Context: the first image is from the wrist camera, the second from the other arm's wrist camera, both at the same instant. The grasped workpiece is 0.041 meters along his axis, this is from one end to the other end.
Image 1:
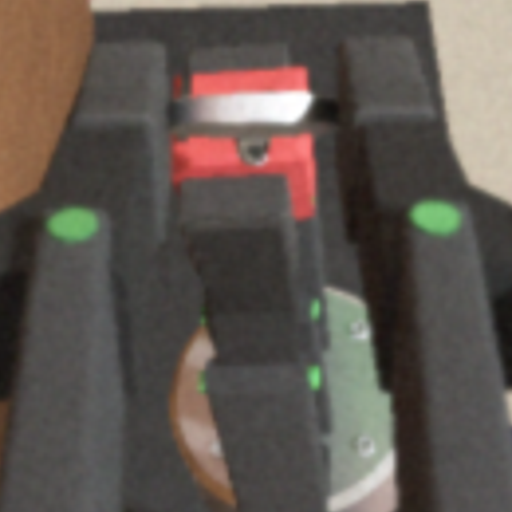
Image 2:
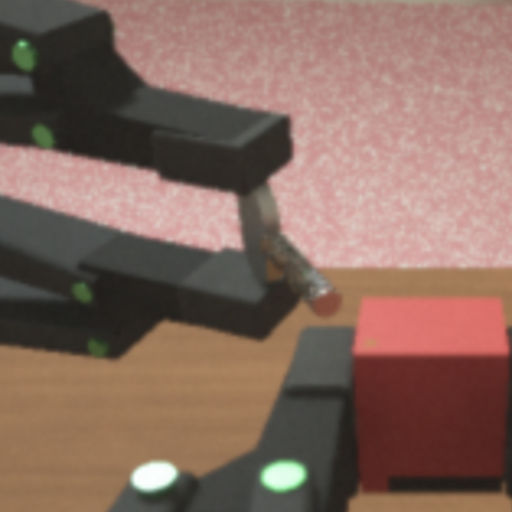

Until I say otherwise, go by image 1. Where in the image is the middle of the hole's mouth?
(263, 101)
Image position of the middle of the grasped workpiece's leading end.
(252, 148)
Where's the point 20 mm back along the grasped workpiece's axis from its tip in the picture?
(252, 131)
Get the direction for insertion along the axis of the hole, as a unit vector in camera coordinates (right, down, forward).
[0.12, 0.61, 0.79]
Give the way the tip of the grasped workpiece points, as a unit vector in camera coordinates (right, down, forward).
[0.00, 0.13, 0.99]
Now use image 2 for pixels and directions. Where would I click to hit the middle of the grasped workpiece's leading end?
(327, 304)
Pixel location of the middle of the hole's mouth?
(444, 336)
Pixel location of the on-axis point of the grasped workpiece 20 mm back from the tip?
(285, 256)
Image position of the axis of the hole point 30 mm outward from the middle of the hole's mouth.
(442, 265)
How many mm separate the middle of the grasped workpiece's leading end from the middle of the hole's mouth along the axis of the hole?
12.7 mm
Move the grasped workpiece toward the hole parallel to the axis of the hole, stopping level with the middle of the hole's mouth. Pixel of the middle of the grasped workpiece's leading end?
(319, 337)
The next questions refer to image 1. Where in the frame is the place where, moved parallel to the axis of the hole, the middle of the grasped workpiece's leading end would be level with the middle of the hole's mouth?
(261, 192)
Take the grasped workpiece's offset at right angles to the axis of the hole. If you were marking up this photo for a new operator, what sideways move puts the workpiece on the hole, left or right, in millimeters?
Right, 3.3 mm
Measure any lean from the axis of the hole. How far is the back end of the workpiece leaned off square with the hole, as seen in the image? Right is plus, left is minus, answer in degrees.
2°
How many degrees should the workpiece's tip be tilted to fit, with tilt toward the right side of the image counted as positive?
2°
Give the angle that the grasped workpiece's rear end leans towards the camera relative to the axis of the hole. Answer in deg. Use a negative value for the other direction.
31
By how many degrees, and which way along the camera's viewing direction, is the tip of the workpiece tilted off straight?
31° away from the camera
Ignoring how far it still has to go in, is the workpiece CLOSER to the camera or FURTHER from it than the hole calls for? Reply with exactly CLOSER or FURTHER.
CLOSER
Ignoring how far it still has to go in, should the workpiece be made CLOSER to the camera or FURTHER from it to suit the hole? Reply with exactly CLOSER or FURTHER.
FURTHER
